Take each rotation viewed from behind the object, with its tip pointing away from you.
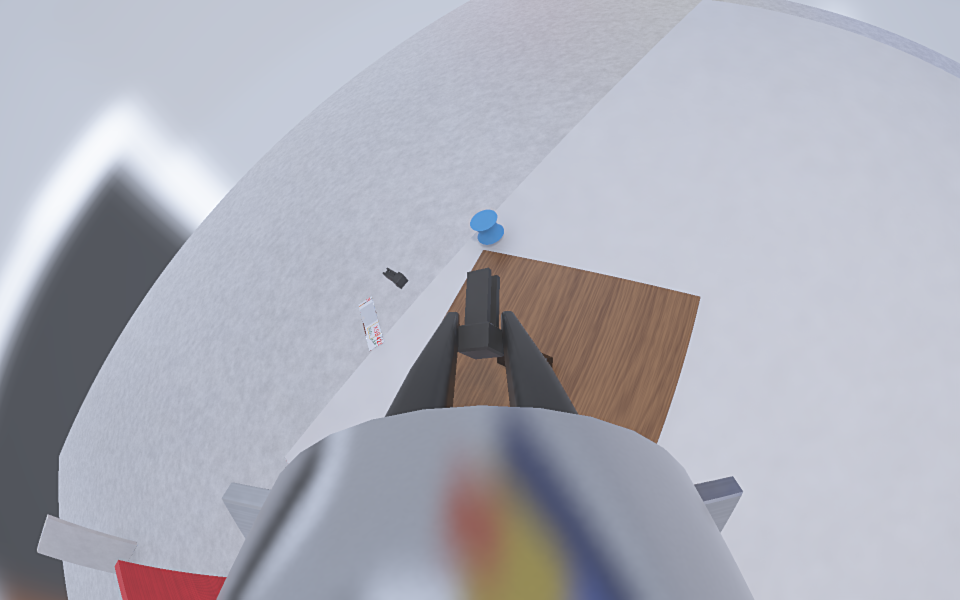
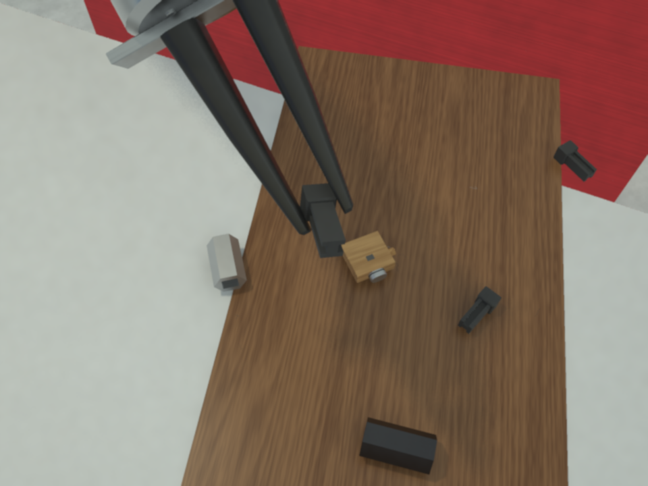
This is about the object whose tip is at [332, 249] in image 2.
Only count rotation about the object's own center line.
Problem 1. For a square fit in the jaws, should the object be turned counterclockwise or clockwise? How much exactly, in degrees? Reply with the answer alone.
29° clockwise
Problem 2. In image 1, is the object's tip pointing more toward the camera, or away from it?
away
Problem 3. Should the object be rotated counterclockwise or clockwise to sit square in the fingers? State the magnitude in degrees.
29° clockwise
